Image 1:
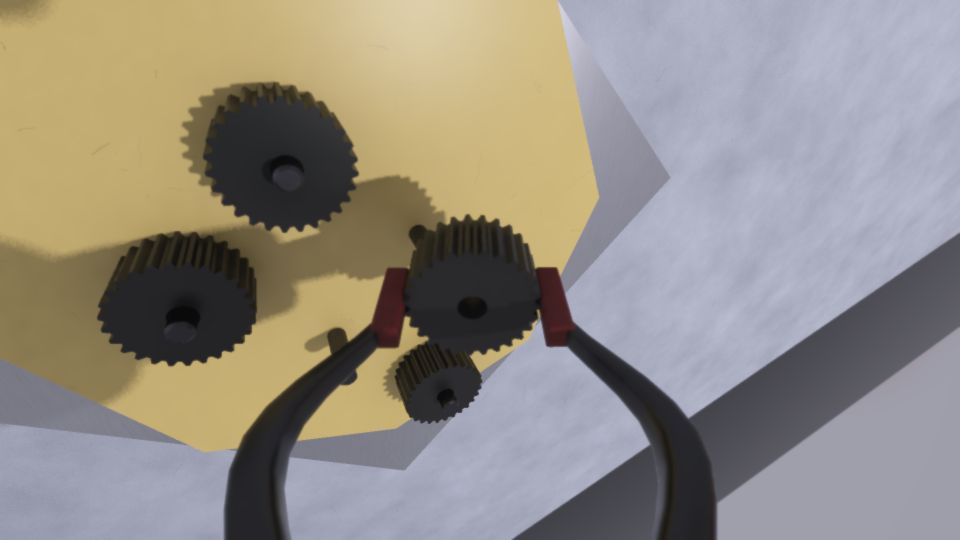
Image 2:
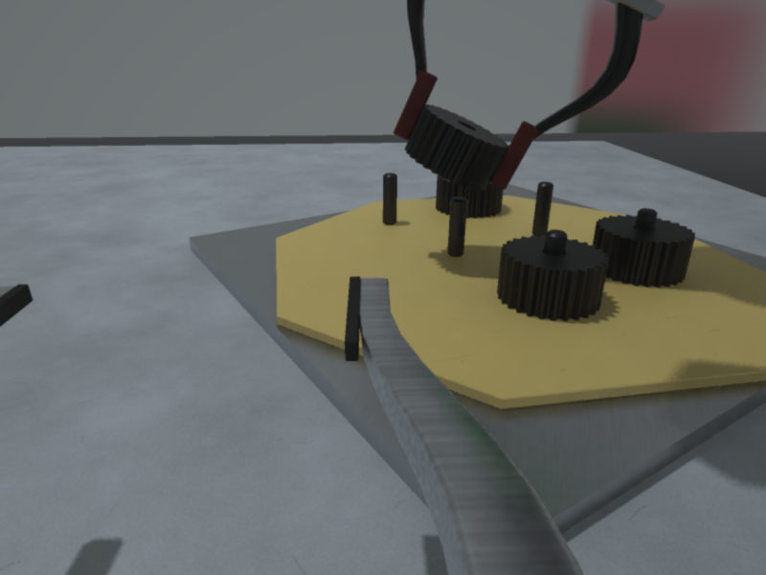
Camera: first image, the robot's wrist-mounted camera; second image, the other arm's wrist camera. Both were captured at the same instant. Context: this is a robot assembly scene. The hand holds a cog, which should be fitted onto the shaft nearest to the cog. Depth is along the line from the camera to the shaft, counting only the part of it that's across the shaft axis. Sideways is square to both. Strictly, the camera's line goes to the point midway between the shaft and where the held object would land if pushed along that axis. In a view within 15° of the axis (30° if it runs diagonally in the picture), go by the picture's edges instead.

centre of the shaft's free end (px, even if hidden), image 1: [440, 267]
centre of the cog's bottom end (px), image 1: [472, 268]
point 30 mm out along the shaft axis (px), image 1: [469, 311]
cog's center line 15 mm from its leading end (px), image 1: [472, 293]
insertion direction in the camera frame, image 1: [-0.42, -0.52, 0.74]
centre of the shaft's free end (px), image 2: [459, 198]
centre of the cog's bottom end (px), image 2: [445, 167]
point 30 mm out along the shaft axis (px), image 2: [463, 139]
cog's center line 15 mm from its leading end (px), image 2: [459, 139]
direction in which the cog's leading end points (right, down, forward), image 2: [-0.40, 0.80, 0.44]
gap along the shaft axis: 17.1 mm
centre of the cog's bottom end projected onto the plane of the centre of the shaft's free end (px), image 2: [444, 201]
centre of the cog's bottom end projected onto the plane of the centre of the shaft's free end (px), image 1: [455, 246]

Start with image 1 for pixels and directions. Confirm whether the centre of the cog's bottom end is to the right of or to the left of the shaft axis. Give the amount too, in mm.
9.9 mm right

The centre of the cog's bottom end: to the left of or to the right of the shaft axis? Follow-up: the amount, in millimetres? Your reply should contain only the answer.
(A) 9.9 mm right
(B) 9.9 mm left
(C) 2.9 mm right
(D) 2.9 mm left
A

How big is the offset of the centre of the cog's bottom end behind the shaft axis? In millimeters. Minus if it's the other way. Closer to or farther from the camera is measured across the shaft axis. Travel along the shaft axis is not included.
-4.4

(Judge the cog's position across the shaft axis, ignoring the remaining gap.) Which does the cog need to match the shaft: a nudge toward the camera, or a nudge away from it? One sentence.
It needs a nudge away from the camera.

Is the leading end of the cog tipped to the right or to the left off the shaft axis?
right

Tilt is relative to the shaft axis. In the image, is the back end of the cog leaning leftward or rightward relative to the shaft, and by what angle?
Leftward, 21.3°
